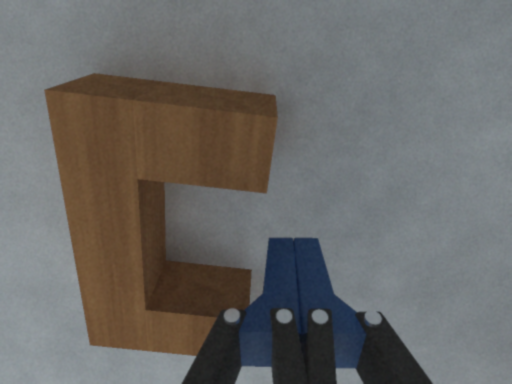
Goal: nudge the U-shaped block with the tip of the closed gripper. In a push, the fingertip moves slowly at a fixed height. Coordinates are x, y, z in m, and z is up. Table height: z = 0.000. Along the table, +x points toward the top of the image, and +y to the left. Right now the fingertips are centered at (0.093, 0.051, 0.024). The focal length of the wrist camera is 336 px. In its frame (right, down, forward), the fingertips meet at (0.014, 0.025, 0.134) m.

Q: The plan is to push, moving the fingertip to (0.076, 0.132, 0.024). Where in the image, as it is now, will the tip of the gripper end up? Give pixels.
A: (101, 283)

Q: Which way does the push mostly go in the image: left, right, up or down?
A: left

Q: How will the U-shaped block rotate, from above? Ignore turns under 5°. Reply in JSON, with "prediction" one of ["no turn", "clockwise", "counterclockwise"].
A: {"prediction": "clockwise"}

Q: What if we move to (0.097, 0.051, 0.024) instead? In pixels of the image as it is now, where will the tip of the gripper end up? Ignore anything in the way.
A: (293, 246)
